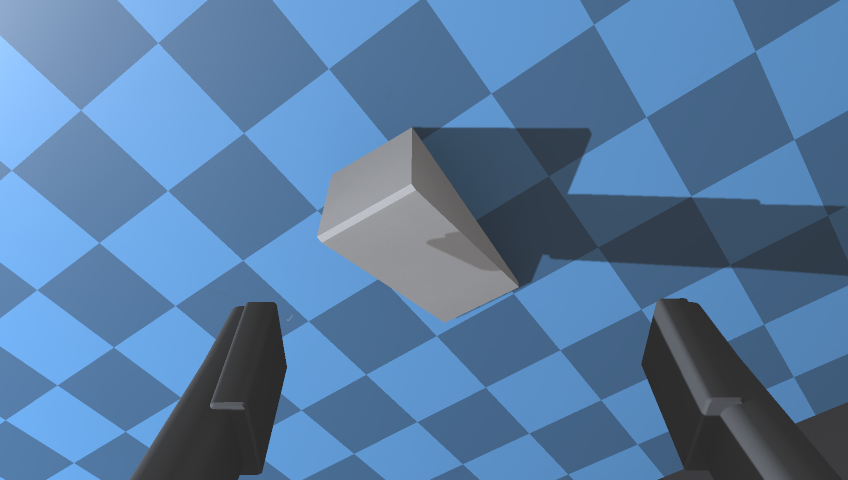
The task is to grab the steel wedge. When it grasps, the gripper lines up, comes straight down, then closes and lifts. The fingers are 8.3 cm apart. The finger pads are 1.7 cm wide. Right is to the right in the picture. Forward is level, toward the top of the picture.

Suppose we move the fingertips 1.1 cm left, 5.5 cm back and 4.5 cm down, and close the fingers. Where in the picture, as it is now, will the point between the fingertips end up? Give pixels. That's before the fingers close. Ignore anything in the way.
[418, 369]

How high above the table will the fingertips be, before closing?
0.7 cm

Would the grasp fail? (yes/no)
yes

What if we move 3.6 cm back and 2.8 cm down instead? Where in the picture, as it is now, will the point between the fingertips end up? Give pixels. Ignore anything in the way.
[455, 363]

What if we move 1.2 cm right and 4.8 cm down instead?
[497, 222]

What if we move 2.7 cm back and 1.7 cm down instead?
[458, 369]

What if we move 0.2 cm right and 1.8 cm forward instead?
[477, 269]
